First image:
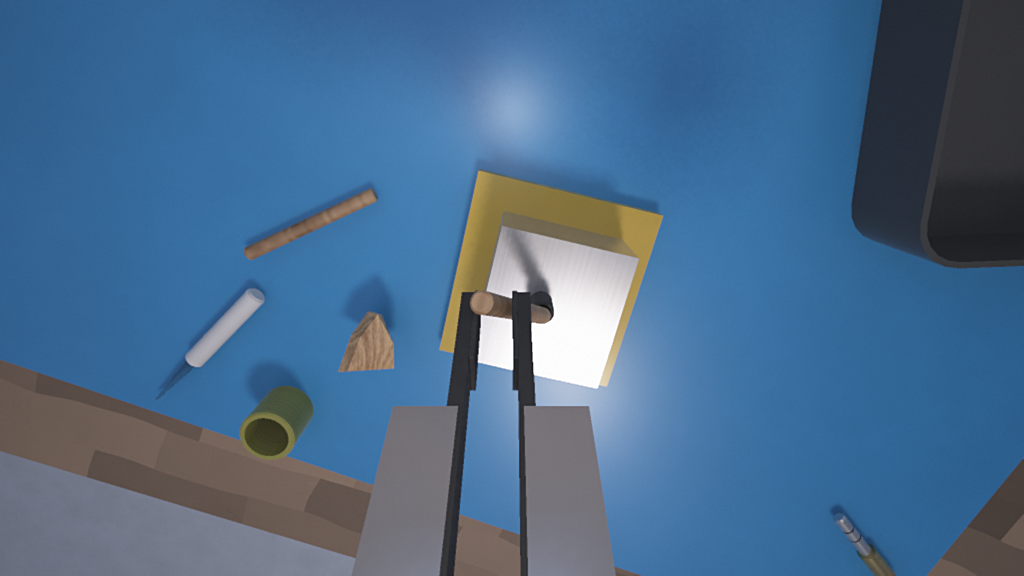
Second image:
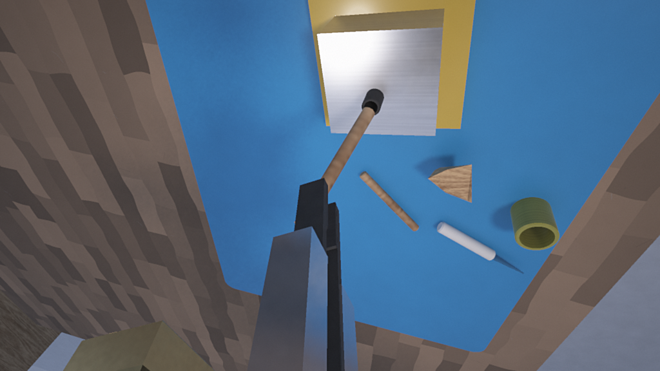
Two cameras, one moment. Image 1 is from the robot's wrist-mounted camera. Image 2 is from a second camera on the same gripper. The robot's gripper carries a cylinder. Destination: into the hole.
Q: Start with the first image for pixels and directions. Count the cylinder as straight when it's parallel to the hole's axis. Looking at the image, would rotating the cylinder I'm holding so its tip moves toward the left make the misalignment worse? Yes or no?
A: No
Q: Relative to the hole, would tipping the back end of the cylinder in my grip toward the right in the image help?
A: Yes
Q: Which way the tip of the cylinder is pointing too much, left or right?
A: It points too much to the right.
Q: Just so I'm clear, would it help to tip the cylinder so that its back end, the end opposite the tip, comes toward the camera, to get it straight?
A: No
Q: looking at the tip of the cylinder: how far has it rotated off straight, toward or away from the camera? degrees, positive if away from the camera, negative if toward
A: +26.3°
